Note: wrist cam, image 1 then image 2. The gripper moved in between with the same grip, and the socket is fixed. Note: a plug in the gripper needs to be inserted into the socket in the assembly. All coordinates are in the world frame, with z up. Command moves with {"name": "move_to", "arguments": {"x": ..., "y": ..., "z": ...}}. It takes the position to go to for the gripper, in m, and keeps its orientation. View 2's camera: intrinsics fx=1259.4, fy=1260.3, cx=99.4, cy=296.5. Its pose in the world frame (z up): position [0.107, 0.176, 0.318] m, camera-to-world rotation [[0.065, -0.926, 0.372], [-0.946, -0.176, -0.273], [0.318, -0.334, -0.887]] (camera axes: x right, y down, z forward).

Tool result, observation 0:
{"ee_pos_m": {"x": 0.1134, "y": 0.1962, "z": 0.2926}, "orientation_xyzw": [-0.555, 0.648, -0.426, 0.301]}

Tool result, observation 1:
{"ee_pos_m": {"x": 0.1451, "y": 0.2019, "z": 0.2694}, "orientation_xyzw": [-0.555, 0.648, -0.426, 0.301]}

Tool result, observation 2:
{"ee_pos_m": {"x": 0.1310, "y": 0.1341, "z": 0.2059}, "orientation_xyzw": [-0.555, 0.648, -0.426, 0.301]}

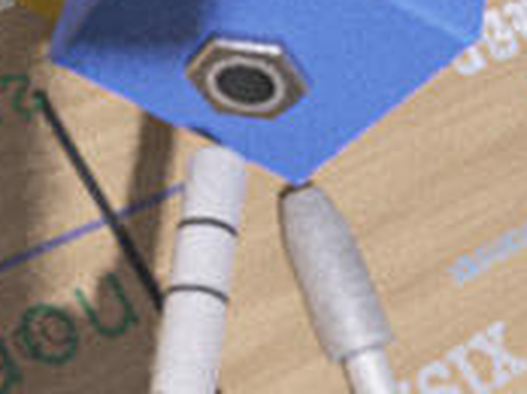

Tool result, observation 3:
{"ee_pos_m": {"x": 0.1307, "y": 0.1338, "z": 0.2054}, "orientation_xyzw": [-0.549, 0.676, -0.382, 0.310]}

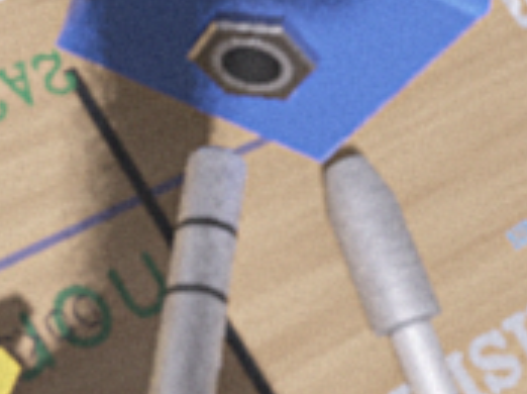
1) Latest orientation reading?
[-0.549, 0.676, -0.382, 0.310]
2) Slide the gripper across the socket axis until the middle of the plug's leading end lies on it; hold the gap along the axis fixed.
{"name": "move_to", "arguments": {"x": 0.1307, "y": 0.1336, "z": 0.2081}}
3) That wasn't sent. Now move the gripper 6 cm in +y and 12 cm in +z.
{"name": "move_to", "arguments": {"x": 0.1307, "y": 0.1938, "z": 0.3254}}
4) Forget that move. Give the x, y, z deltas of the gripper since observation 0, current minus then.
{"x": 0.0173, "y": -0.0624, "z": -0.0872}
